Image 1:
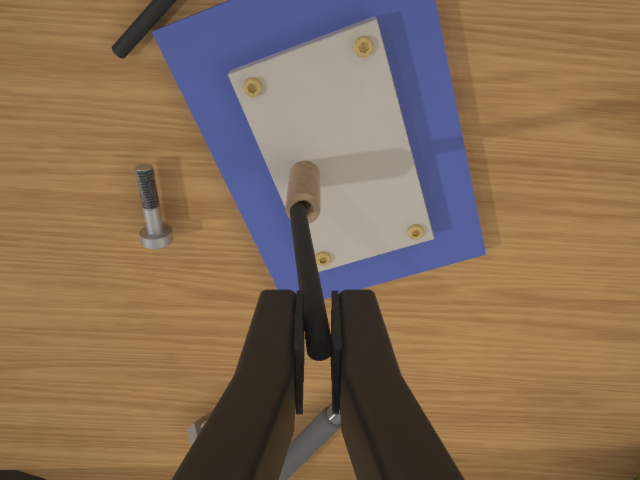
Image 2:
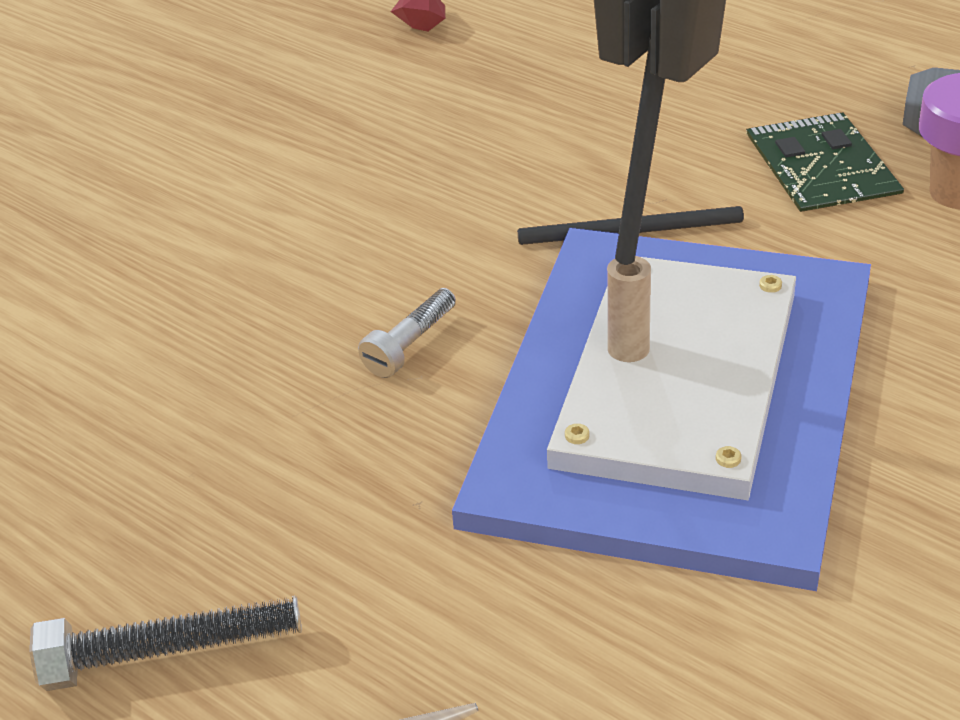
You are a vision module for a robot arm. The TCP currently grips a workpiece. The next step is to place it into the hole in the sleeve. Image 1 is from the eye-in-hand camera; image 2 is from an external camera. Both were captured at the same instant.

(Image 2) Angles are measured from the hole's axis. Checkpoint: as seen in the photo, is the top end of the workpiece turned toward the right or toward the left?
right
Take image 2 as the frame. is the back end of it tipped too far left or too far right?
right
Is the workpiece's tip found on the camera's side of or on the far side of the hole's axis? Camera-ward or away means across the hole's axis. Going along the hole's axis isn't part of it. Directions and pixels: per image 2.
far side
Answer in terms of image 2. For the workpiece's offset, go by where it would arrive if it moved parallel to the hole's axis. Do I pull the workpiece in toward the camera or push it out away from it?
Pull it in toward the camera, 1 mm.
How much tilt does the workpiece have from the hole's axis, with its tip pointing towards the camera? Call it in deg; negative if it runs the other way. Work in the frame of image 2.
1
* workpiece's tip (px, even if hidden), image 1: [297, 210]
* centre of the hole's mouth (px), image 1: [302, 209]
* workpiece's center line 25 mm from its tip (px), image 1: [304, 252]
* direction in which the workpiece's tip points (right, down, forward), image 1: [-0.10, -0.45, 0.89]
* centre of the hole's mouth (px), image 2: [629, 268]
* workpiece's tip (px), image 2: [624, 260]
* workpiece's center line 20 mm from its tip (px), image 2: [636, 185]
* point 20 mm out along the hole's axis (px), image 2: [629, 193]
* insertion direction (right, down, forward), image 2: [0.05, 0.77, 0.64]
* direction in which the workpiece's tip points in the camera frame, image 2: [-0.08, 0.78, 0.62]
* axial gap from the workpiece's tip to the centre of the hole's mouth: 1 mm
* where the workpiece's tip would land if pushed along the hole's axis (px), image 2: [624, 265]
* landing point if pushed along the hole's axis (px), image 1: [297, 208]
